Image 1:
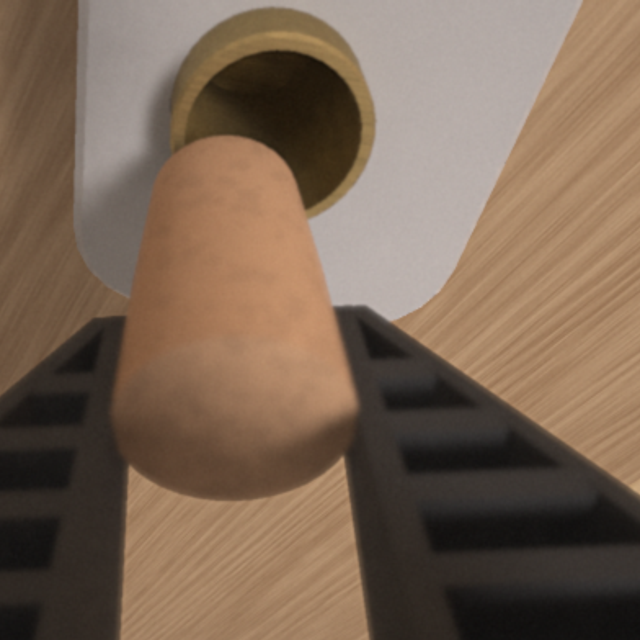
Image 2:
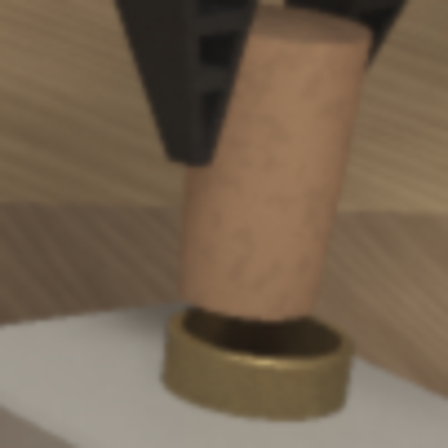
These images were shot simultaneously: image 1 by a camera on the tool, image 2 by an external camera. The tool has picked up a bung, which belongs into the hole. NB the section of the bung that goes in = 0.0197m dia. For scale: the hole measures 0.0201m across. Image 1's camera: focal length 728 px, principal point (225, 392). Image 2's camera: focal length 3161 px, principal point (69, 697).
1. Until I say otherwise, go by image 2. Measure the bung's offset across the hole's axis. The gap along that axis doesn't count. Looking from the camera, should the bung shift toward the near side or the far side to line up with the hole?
Near side

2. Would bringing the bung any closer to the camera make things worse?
No

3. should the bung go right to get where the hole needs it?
yes
